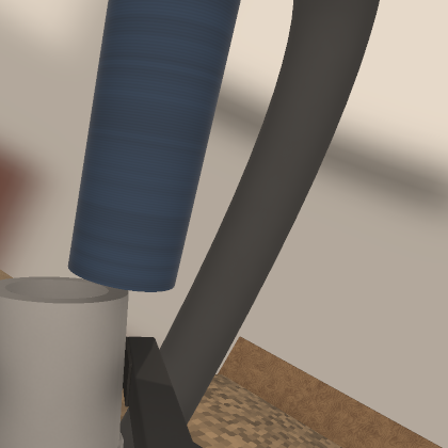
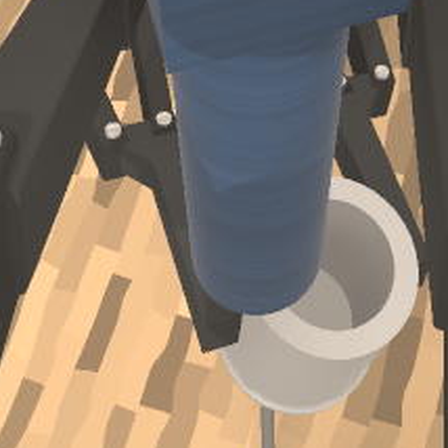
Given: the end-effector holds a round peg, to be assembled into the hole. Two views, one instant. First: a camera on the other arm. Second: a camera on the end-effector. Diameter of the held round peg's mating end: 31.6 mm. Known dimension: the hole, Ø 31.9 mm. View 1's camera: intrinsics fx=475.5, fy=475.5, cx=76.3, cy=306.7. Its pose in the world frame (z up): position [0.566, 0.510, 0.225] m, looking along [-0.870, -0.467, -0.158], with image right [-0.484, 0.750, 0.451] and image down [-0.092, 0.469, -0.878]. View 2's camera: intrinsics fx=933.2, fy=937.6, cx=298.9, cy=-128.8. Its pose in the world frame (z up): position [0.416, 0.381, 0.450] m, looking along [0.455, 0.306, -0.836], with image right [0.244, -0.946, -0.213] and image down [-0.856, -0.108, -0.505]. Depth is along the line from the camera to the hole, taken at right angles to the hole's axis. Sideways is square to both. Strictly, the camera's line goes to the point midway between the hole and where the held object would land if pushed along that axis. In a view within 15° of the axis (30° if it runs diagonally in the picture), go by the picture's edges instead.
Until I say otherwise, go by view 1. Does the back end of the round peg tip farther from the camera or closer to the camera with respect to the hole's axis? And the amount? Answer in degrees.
Closer, 6 degrees

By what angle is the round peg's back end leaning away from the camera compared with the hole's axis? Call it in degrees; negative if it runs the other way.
-6

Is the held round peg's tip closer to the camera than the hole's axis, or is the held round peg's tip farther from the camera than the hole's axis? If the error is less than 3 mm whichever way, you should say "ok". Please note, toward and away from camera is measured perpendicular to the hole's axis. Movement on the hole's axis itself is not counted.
Closer

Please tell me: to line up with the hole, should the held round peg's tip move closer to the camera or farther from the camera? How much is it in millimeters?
Farther, 6.1 mm
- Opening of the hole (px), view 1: (57, 288)
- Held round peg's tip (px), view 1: (121, 274)
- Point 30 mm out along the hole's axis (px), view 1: (60, 188)
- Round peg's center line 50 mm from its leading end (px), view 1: (156, 89)
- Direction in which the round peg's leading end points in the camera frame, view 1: [-0.15, 0.93, 0.33]
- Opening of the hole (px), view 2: (332, 262)
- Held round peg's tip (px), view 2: (257, 247)
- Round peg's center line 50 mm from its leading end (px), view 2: (257, 142)
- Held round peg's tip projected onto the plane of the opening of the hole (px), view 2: (253, 256)
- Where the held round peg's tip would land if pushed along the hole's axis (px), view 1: (119, 294)
